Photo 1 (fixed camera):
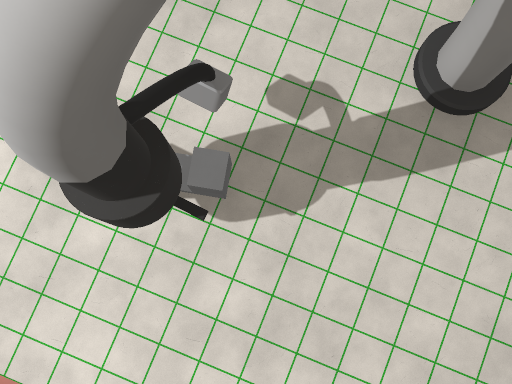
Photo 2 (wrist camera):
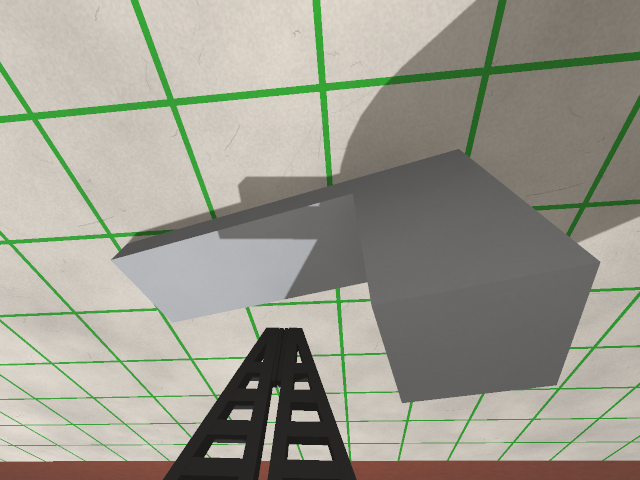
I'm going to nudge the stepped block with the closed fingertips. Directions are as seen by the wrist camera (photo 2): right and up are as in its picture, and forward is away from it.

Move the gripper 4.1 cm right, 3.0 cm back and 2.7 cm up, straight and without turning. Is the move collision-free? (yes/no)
no
